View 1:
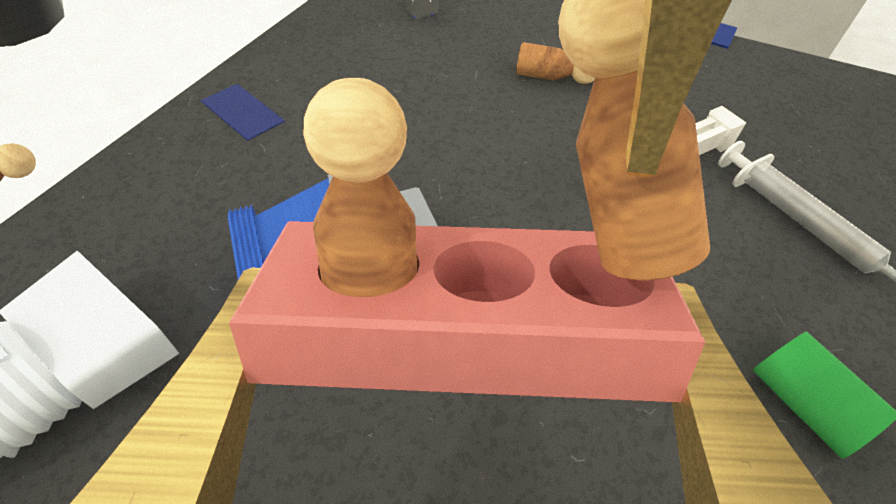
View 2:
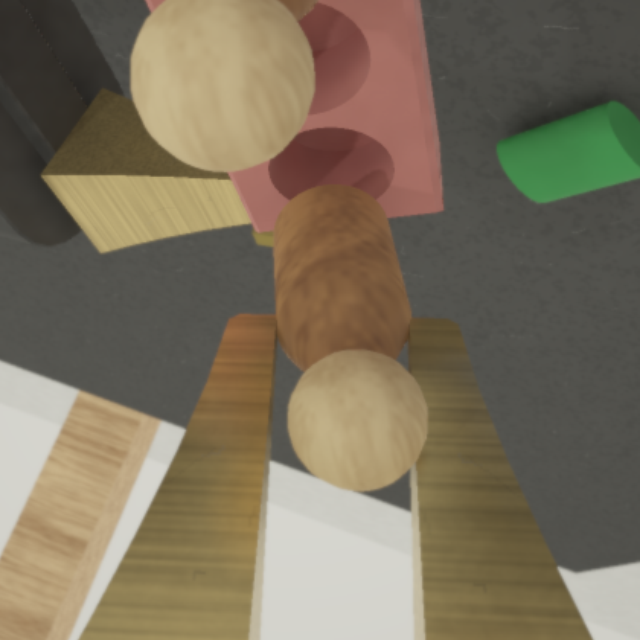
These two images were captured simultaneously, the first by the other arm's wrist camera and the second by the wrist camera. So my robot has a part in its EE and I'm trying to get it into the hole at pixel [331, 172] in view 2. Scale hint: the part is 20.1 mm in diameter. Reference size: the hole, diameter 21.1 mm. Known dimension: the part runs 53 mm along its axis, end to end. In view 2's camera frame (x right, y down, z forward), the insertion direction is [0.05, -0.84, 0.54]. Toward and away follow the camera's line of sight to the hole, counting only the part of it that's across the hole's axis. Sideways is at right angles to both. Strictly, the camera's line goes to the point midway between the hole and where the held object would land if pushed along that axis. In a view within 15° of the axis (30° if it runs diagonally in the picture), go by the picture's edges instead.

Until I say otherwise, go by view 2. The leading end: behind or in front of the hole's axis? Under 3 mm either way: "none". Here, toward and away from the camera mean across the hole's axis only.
Behind
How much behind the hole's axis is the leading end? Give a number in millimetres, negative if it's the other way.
8.9
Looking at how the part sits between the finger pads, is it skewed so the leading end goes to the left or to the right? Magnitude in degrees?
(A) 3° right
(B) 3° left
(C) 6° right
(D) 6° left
D
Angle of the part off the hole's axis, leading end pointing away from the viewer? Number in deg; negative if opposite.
20
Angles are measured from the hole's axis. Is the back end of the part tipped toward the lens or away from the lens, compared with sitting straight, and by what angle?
Toward the lens, 20°
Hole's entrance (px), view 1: (601, 273)
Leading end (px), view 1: (653, 254)
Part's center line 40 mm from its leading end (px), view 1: (618, 45)
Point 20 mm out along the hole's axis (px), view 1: (620, 186)
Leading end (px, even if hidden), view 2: (331, 233)
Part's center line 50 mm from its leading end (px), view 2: (362, 456)
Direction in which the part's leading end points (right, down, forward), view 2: [-0.03, -0.61, 0.79]
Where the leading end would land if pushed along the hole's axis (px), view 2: (331, 205)
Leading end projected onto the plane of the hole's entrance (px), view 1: (646, 279)
